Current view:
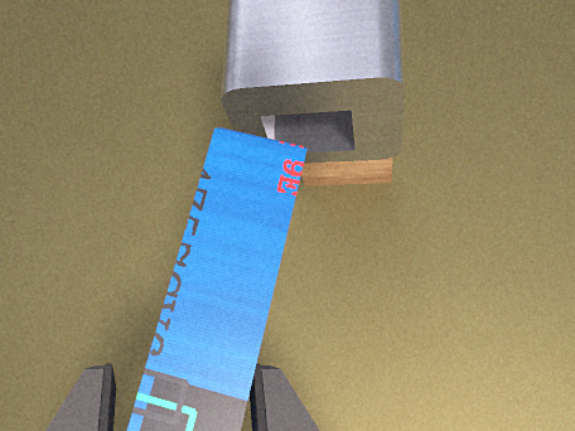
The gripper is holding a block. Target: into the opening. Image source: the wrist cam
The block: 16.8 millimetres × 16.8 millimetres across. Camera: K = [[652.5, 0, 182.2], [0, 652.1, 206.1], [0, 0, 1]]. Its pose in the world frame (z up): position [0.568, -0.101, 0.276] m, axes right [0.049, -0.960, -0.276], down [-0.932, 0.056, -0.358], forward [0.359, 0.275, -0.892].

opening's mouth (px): x=309, y=133
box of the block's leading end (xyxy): [219, 127, 303, 178]
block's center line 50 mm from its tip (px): x=189, y=419
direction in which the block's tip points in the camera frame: [0.27, -0.91, 0.32]
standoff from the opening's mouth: 11.8 mm
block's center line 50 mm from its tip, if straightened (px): x=247, y=430
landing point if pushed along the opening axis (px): x=261, y=100
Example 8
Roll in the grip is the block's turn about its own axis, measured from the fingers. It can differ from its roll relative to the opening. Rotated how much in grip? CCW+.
+3°
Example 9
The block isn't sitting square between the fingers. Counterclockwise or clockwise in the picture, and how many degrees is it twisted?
Counterclockwise, 3°
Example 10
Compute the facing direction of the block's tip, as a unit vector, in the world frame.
[0.97, -0.22, -0.03]
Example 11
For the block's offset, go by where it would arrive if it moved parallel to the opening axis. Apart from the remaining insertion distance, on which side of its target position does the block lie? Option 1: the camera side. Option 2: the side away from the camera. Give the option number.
1
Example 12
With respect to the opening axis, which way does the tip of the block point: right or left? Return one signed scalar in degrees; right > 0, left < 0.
11
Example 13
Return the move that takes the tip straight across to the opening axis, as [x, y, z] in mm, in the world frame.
[-0.3, -7.8, -15.6]
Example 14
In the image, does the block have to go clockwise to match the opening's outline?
No.
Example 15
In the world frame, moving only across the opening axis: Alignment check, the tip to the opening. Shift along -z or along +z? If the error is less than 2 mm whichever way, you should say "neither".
-z
